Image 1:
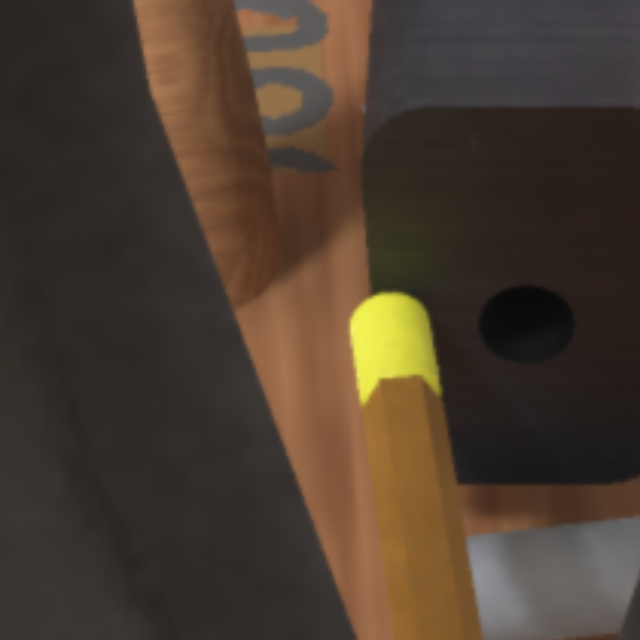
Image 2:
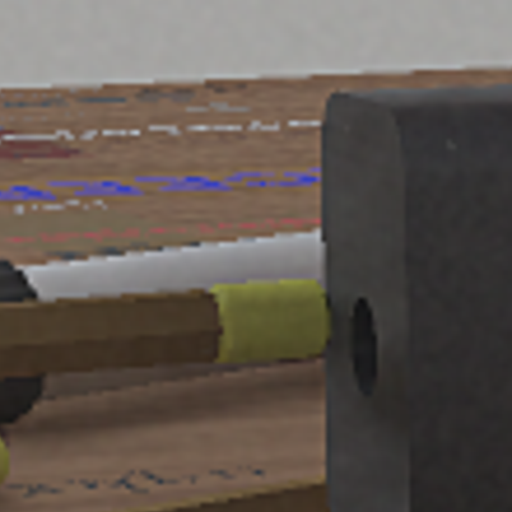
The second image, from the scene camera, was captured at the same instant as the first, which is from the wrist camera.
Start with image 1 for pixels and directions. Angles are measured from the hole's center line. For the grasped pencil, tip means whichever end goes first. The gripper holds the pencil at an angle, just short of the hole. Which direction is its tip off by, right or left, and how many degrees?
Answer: Left, 8 degrees
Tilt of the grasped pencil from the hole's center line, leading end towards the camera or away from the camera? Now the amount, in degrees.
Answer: 0°
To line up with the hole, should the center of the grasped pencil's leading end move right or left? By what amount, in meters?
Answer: 0.0133 m right
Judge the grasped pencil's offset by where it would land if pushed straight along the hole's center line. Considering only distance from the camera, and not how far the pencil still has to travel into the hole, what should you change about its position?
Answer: Move it farther from the camera
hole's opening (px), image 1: [526, 325]
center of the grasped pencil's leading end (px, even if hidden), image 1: [388, 318]
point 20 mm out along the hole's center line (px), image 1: [527, 475]
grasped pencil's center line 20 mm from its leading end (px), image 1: [411, 467]
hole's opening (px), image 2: [364, 347]
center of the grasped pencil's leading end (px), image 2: [322, 316]
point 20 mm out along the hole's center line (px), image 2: [154, 359]
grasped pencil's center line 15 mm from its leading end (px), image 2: [176, 327]
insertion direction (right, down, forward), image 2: [0.96, -0.05, 0.26]
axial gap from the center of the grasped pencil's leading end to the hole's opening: 0.0005 m
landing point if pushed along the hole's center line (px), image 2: [327, 316]
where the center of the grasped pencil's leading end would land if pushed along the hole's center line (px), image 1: [388, 314]
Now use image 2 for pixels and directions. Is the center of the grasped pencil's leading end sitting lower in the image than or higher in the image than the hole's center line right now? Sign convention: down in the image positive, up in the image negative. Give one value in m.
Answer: -0.0031
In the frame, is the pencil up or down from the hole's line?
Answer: It's up from the line in the frame.
